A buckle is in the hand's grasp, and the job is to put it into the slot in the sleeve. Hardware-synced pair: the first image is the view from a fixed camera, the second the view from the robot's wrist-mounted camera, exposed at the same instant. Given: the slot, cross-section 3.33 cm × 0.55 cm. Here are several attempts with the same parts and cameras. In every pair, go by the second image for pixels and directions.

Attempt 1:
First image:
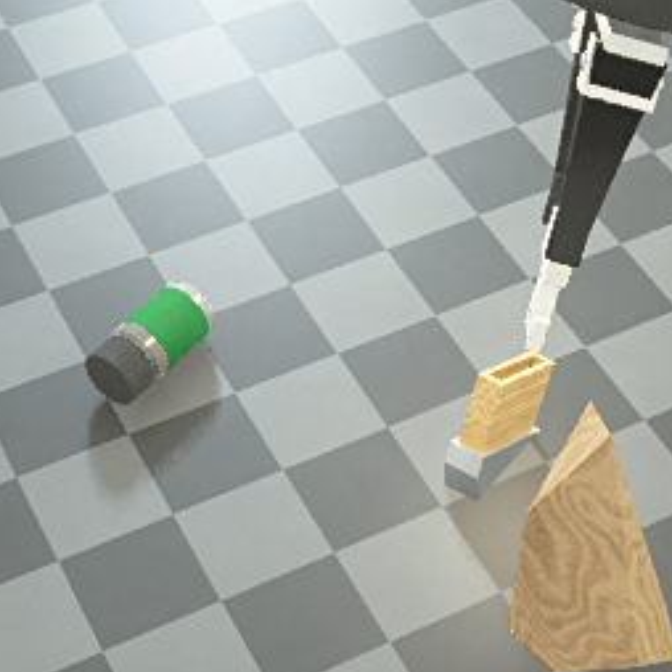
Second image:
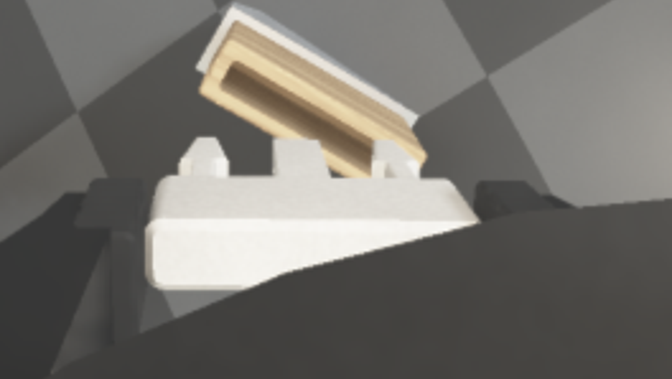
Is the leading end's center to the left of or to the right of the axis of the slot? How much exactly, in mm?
3.4 mm left
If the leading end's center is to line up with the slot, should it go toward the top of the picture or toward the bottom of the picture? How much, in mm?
1.4 mm up
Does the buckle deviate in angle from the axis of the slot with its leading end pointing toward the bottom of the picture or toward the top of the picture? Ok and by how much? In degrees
0.3° down
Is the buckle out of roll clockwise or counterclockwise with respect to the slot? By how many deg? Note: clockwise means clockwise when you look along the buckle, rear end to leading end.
29.2° counterclockwise
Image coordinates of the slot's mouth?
(314, 124)
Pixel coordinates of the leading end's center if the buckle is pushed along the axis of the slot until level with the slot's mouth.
(293, 132)
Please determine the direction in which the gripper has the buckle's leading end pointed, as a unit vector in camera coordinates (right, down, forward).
[0.02, -0.29, 0.96]

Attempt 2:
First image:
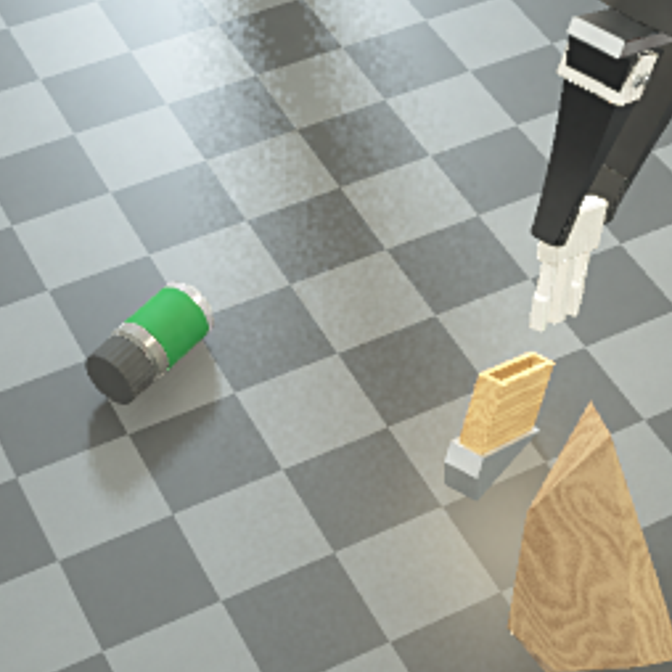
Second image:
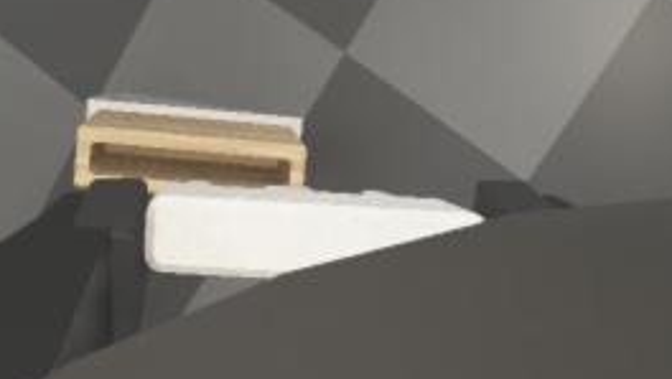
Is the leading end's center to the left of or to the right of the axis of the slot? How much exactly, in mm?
14.5 mm right
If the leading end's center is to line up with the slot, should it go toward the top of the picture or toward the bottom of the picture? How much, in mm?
2.9 mm up
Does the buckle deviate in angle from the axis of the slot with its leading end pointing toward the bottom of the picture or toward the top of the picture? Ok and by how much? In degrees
5.9° down
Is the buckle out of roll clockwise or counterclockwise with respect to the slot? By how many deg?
1.8° counterclockwise
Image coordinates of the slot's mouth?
(189, 166)
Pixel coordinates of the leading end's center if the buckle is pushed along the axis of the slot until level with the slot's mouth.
(277, 183)
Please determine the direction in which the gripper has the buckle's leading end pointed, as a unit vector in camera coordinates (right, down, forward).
[-0.02, -0.09, 1.00]

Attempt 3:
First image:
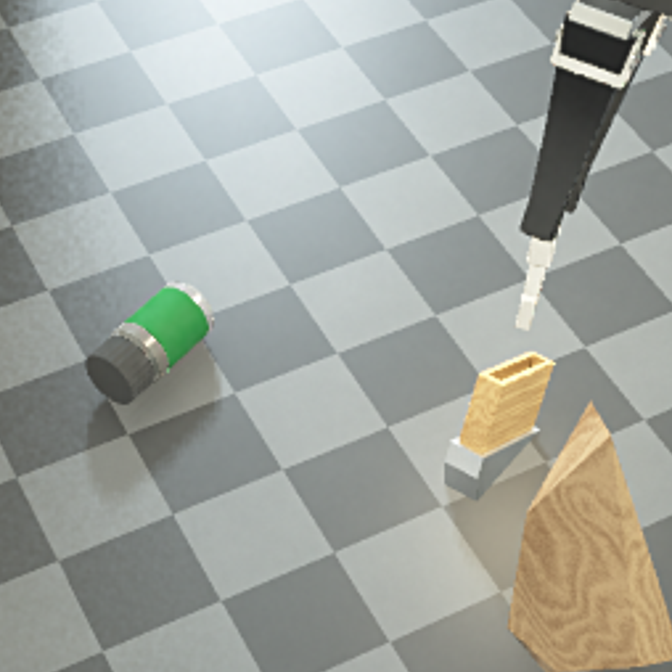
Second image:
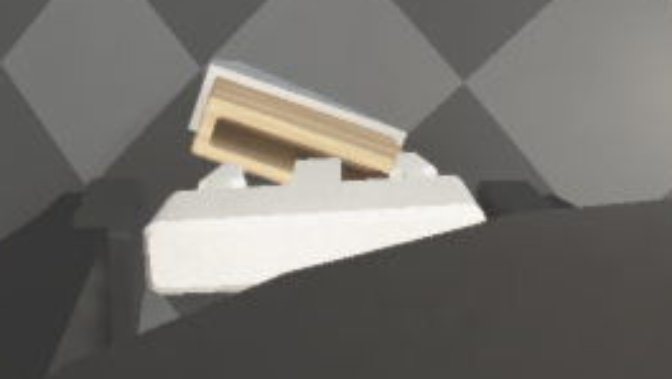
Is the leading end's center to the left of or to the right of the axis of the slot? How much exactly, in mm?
1.0 mm right
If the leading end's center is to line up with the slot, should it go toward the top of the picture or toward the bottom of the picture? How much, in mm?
2.7 mm down
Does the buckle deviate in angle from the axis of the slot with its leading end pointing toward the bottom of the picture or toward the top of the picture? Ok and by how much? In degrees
2.9° down
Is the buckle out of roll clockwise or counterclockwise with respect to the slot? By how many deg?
23.8° counterclockwise
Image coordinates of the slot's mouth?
(305, 161)
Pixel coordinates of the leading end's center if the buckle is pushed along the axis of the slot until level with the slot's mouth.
(311, 145)
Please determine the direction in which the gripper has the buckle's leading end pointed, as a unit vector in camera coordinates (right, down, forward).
[0.12, -0.20, 0.97]
